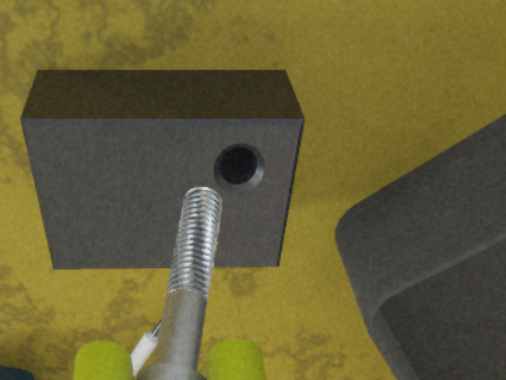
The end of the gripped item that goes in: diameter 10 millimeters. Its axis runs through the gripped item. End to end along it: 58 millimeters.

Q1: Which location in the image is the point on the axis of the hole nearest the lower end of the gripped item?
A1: (251, 231)
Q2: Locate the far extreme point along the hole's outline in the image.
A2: (241, 187)
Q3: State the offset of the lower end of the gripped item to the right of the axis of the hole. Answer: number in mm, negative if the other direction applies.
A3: -11
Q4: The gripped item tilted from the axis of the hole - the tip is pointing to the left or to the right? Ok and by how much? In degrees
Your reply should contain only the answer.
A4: right, 13.5°
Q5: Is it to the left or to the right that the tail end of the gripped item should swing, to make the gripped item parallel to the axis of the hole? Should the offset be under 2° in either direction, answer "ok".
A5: right
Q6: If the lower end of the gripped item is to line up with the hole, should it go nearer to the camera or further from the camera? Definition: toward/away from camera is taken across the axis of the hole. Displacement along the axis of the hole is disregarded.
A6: further
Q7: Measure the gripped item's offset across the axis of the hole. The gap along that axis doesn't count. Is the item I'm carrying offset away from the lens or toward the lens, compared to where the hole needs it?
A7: It's offset toward the lens.
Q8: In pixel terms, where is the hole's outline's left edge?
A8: (220, 173)
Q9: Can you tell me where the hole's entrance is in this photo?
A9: (239, 169)
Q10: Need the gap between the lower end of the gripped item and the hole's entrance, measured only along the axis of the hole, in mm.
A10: 33 mm
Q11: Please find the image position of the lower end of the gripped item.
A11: (203, 200)
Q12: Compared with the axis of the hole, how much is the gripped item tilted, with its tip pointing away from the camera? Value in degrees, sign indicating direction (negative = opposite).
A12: -15.0
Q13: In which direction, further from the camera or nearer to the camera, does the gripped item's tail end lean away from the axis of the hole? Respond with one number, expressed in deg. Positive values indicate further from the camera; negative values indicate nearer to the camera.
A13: 15.0
